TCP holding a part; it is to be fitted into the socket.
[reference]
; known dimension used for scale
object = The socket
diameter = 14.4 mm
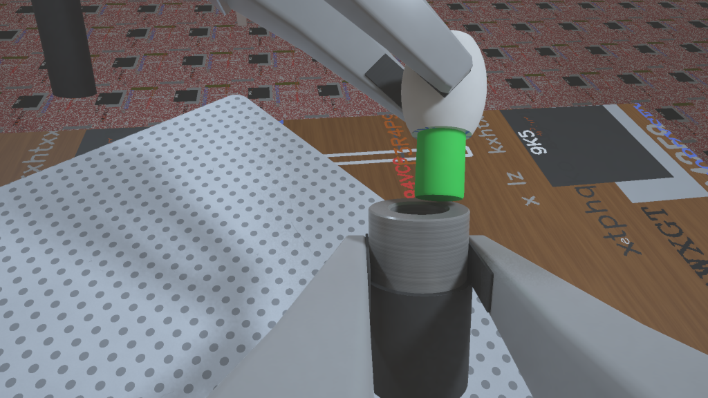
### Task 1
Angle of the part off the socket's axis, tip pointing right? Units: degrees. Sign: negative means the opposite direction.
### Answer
-1.0
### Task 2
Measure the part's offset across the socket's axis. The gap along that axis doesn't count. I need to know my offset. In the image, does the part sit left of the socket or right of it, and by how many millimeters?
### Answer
Right of it, 5.1 mm
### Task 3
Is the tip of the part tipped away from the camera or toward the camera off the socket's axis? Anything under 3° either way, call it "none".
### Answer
toward
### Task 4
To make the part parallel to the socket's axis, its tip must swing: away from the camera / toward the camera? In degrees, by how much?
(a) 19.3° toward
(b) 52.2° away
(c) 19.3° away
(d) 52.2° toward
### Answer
c
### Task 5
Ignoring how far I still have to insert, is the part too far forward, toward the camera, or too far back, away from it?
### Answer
It's too far back.
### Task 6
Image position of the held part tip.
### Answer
(438, 198)
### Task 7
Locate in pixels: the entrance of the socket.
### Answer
(418, 207)
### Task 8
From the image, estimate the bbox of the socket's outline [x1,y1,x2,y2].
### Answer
[390, 201, 446, 214]
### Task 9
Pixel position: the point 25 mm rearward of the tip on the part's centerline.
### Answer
(442, 105)
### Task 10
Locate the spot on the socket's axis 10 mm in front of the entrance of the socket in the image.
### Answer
(419, 168)
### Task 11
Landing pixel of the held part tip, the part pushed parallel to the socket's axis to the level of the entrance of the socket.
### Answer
(438, 206)
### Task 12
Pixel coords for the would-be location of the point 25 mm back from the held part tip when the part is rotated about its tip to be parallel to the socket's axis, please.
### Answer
(441, 99)
